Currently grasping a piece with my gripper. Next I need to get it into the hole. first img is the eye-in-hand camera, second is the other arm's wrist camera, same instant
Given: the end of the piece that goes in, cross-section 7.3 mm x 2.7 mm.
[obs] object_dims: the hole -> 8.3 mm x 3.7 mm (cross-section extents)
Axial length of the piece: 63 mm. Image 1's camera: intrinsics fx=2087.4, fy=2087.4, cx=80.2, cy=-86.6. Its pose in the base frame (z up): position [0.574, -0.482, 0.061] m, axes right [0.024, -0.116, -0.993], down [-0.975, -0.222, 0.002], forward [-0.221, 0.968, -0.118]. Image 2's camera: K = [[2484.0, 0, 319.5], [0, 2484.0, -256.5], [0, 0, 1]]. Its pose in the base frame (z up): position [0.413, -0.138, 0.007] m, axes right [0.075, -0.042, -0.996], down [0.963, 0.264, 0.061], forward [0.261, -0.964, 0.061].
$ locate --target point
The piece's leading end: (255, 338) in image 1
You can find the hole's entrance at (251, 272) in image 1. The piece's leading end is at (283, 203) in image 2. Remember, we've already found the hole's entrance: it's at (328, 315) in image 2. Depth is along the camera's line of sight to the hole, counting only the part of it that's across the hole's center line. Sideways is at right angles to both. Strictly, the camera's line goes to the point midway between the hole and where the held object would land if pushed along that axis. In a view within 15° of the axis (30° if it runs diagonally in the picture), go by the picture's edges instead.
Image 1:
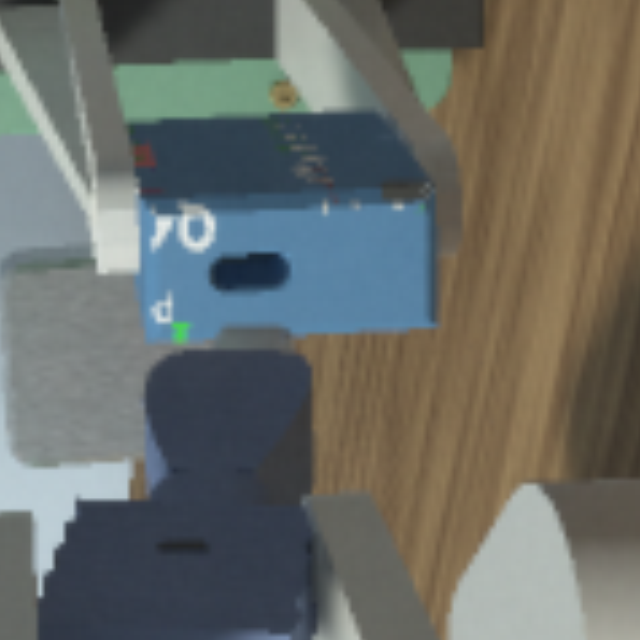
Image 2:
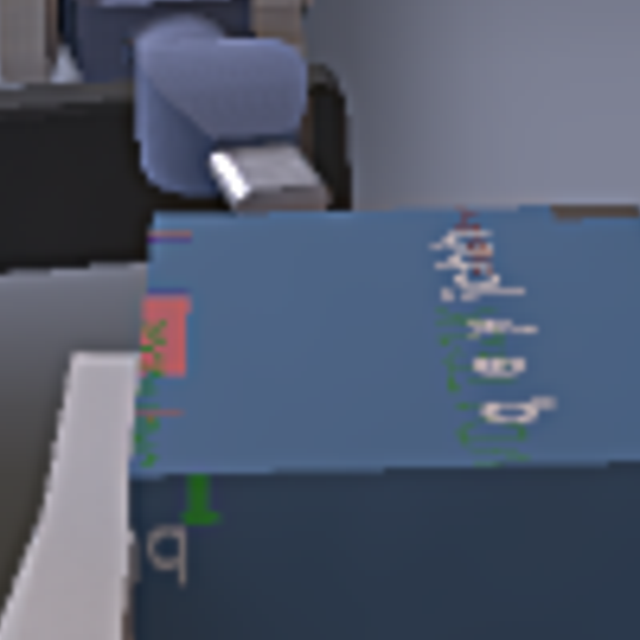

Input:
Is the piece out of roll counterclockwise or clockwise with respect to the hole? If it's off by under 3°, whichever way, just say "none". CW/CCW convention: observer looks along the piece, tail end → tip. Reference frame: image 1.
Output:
none
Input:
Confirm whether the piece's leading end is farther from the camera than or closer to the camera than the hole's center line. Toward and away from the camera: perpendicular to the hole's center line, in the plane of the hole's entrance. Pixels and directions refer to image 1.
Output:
closer
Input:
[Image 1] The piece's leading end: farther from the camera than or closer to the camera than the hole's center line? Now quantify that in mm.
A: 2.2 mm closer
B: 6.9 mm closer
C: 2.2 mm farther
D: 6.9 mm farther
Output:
A
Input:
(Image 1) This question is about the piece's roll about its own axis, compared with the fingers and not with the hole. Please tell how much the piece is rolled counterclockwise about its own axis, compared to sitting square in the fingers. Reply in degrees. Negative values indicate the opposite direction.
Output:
0
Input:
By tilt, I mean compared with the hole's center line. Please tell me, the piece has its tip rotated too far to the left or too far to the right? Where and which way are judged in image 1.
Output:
Too far to the right.
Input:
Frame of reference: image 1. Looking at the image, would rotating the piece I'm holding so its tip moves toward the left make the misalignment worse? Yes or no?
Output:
No
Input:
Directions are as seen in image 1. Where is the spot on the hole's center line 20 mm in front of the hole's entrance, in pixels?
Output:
(276, 335)
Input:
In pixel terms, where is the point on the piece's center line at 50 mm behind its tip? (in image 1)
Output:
(189, 582)
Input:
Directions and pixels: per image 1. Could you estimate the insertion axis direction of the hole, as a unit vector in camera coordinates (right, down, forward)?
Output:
[-0.04, -0.13, 0.99]
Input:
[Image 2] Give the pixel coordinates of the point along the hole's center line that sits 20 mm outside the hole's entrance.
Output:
(319, 206)
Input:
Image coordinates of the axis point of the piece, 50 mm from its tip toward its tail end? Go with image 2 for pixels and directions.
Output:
(163, 24)
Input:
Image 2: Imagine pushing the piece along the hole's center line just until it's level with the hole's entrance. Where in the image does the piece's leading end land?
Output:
(289, 338)
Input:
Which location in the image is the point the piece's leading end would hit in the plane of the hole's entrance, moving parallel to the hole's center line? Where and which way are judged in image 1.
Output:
(226, 259)
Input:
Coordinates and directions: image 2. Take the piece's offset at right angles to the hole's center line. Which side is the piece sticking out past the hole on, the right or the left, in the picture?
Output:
left
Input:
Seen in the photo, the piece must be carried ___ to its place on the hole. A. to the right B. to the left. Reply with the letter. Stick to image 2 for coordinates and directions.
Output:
A
